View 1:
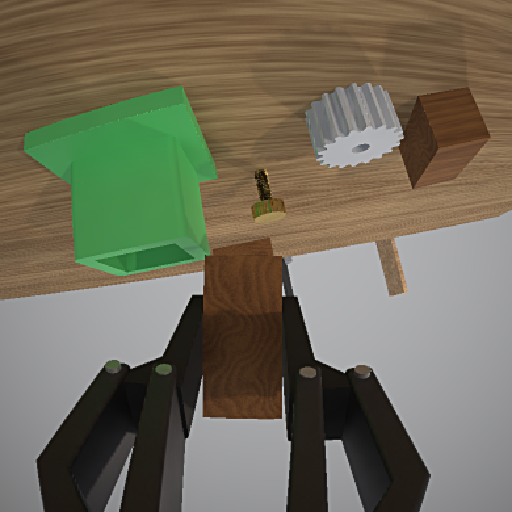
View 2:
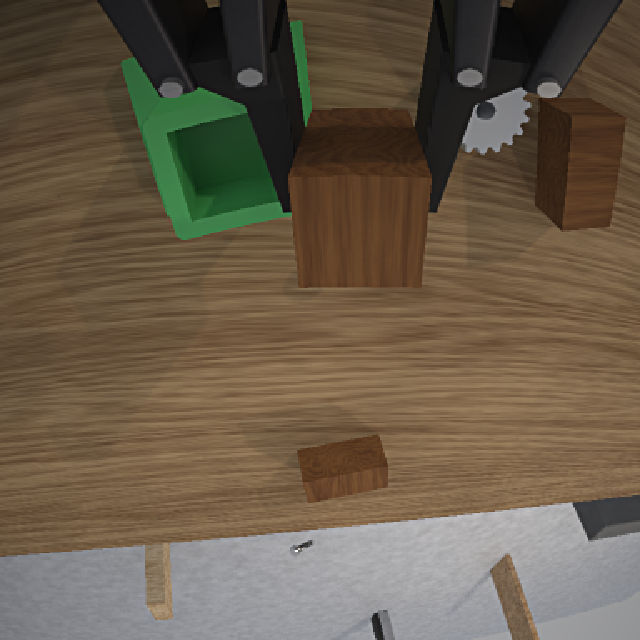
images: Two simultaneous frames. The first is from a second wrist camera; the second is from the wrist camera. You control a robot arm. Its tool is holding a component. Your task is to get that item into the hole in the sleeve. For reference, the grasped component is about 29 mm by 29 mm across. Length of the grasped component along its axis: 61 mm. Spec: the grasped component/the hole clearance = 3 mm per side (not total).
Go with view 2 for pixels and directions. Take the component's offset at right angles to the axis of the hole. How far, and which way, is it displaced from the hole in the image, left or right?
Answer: 41.0 mm right
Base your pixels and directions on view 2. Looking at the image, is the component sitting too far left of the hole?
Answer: No
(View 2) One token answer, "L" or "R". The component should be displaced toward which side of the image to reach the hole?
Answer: L
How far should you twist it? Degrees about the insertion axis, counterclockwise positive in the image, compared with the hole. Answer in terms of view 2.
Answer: +3
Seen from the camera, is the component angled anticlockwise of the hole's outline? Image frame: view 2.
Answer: No
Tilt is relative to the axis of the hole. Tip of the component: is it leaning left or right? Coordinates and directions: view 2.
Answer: Right.
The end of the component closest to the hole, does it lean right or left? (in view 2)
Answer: It leans right.
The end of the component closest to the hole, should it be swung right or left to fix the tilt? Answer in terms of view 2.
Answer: It should be swung left.
